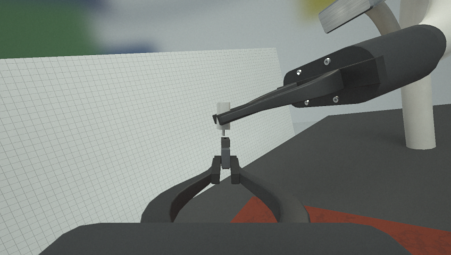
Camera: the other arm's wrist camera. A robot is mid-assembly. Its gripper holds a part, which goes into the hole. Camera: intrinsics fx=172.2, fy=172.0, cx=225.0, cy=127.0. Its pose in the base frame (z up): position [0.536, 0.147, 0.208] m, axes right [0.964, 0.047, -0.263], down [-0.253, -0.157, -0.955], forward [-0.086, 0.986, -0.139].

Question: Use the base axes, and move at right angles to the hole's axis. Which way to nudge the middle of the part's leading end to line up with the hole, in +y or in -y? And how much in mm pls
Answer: Unclear from this view: probably between 6.0 mm -y and 10.0 mm +y. A closer look or another angle would help.

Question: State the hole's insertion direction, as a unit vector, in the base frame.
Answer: [-0.26, -0.02, -0.97]

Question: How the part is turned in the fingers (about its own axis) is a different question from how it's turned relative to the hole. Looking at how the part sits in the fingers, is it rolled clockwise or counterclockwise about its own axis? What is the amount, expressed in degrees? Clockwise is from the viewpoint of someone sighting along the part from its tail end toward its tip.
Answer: Unclear from this view: somewhere between 12° clockwise and 54° counterclockwise. A closer look or another angle would help.

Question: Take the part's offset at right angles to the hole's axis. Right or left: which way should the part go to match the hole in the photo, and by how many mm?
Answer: Right, 1.6 mm

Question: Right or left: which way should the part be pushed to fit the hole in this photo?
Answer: It should be pushed to the right.

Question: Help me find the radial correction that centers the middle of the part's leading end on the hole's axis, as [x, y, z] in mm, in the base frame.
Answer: [1.5, -0.1, -0.4]

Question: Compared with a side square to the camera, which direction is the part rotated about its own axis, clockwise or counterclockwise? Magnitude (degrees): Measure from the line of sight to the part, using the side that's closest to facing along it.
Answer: Unclear from this view: somewhere between 37° clockwise and 29° counterclockwise. I'd look again from closer, or from another side.

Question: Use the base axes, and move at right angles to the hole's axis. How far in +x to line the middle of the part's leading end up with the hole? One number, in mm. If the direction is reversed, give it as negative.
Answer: 1.5

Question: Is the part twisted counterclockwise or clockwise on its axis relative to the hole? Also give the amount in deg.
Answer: Unclear from this view: probably between 22° clockwise and 44° counterclockwise. A closer look or another angle would help.

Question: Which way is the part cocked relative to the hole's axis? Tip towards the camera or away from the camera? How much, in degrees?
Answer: Can't tell exactly from this view: somewhere between 23° towards and 11° away. I'd look again from closer, or from another side.

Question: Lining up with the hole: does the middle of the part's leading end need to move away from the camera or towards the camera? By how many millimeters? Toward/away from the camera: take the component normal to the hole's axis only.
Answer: Unclear from this view: somewhere between 10.0 mm towards and 7.0 mm away. I'd look again from closer, or from another side.

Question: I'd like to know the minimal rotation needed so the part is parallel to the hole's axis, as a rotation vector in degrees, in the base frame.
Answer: [4, 0, -1]
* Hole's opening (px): [225, 138]
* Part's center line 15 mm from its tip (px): [223, 116]
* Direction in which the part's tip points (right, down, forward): [0.01, 1.00, 0.07]
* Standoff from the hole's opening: 2.0 mm
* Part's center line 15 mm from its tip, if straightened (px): [223, 116]
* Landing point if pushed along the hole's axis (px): [223, 138]
